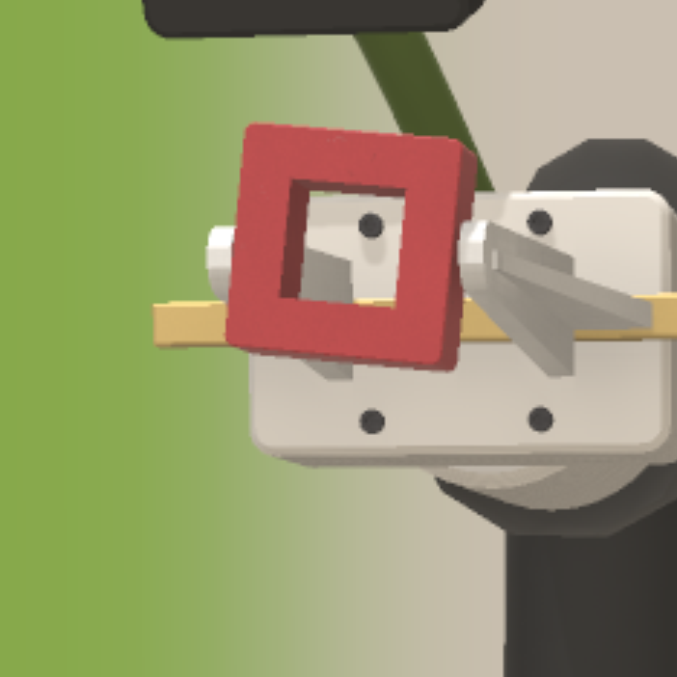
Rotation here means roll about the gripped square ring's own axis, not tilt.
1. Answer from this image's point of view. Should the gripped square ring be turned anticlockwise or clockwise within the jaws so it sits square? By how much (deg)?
Anticlockwise, 6°

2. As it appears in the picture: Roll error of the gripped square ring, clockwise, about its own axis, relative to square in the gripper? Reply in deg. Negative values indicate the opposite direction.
+6

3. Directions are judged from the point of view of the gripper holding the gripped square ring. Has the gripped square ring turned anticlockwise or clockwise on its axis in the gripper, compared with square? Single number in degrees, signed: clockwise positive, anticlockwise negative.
-6

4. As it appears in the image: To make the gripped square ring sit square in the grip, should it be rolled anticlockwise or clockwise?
Anticlockwise
